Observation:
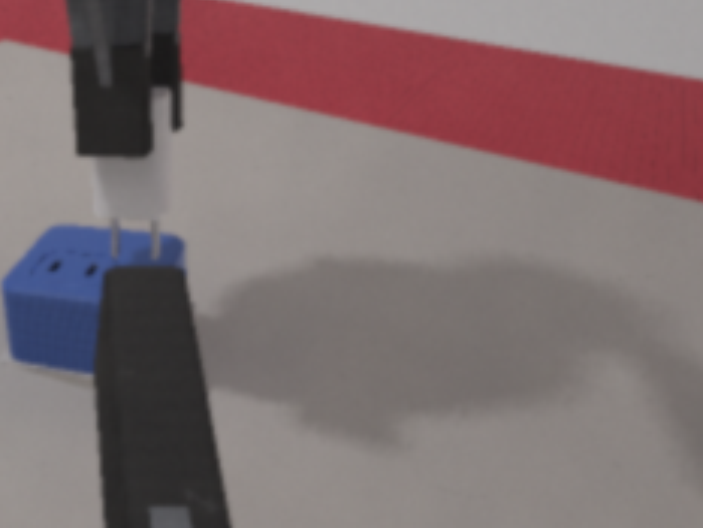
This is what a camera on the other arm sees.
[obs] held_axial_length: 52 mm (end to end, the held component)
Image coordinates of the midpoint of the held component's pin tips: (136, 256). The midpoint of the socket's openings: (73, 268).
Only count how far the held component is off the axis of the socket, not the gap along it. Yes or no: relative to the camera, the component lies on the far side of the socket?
No
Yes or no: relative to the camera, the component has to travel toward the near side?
No
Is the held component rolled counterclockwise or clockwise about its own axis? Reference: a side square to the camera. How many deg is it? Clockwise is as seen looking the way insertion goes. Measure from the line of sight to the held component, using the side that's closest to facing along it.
Can't tell exactly from this view: somewhere between 25° clockwise and 7° counterclockwise. I'd look again from closer, or from another side.
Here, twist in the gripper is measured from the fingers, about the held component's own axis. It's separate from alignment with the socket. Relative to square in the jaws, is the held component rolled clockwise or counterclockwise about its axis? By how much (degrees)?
Unclear from this view: somewhere between 4° clockwise and 28° counterclockwise. A closer look or another angle would help.
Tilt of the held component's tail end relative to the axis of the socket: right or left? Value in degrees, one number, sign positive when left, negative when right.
-1
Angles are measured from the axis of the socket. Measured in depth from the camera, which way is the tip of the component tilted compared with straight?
Toward the camera
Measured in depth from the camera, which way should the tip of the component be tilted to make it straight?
Away from the camera
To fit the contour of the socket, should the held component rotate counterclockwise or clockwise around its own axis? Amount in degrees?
Unclear from this view: probably between 15° clockwise and 17° counterclockwise. A closer look or another angle would help.
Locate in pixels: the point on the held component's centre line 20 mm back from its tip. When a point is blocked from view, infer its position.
(133, 195)
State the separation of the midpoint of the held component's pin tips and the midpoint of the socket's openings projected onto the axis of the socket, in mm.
5.5
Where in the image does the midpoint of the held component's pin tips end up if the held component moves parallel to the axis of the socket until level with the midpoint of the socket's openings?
(137, 271)
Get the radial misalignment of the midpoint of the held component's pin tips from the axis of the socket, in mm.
21.2
